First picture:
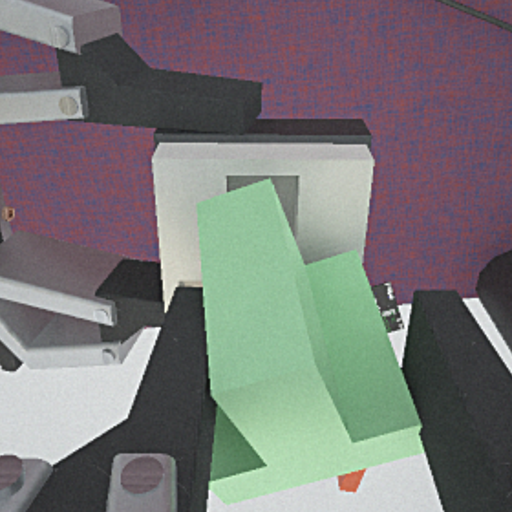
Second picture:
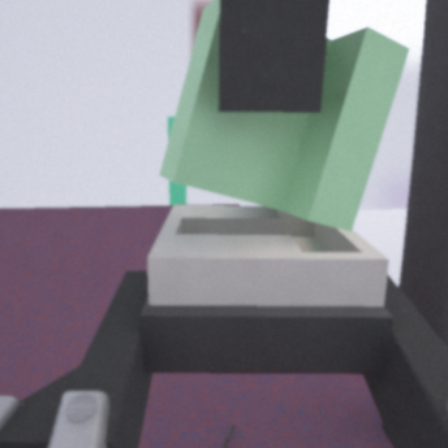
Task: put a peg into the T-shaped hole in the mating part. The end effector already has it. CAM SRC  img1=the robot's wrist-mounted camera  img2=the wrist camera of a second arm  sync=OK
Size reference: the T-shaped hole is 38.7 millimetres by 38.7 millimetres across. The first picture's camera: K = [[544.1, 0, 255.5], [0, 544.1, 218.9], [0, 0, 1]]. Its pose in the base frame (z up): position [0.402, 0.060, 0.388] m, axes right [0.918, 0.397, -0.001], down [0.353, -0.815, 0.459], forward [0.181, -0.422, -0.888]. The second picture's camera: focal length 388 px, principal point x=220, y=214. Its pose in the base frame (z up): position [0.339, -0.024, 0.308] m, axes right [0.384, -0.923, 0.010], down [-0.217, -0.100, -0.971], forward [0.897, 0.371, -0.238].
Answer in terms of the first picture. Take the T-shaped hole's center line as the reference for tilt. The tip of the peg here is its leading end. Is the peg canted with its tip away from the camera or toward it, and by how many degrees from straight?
Tip toward the camera, 15.6°
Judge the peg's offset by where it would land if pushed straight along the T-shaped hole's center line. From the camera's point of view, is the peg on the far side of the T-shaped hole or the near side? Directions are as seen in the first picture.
The near side
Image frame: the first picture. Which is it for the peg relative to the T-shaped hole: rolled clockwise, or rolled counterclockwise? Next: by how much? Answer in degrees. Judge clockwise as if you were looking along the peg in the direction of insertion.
19.3 degrees counterclockwise
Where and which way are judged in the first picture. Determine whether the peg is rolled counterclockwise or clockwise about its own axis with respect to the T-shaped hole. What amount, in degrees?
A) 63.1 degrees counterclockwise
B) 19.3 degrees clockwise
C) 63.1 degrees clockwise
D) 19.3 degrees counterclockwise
D
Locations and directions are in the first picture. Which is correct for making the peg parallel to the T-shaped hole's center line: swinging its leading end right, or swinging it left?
right
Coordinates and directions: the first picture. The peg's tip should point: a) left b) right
b
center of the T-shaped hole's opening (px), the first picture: x=261, y=254
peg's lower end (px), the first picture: x=263, y=254
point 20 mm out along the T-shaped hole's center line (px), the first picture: x=262, y=308
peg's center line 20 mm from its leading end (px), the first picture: x=278, y=332
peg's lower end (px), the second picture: x=240, y=198
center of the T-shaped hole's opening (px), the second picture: x=256, y=225
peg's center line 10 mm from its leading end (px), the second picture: x=251, y=158
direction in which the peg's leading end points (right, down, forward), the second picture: [-0.27, 0.96, 0.10]
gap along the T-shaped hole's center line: 6.9 mm
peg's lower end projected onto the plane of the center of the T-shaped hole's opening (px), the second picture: x=239, y=225
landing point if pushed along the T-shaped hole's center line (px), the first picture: x=262, y=238
